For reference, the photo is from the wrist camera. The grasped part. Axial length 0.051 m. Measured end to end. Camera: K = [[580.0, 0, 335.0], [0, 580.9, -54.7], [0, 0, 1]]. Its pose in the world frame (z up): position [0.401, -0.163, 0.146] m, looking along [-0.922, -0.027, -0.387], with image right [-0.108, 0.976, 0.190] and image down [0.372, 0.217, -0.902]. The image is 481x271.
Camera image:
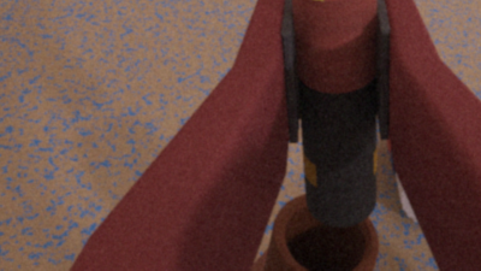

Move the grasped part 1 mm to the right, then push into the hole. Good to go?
Not yet. That move goes the wrong way. Tilt the grasped part's back end 12 deg to the right and 4 deg further from the camera, pivoting on its tip. Shift the grasped part 1 mm to the left. Then push it straight in.

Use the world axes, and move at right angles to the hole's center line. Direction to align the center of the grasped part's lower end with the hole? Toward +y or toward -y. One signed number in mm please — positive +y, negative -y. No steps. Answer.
-1

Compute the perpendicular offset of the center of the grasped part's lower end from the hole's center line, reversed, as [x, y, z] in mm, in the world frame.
[0.7, -1.1, 0.0]

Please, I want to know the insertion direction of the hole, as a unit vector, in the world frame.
[0.00, 0.00, -1.00]

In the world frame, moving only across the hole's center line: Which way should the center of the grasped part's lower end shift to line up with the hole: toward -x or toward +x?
+x

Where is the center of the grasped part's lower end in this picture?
(341, 198)

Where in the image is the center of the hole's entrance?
(326, 234)

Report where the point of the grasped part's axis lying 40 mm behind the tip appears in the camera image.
(335, 29)

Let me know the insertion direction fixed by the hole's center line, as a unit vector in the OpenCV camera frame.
[-0.19, 0.90, 0.39]

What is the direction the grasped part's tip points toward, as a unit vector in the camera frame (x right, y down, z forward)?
[0.03, 0.91, 0.41]

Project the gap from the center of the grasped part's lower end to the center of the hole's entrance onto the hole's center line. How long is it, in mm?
10 mm

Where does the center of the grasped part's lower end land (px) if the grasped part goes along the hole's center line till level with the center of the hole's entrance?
(332, 232)
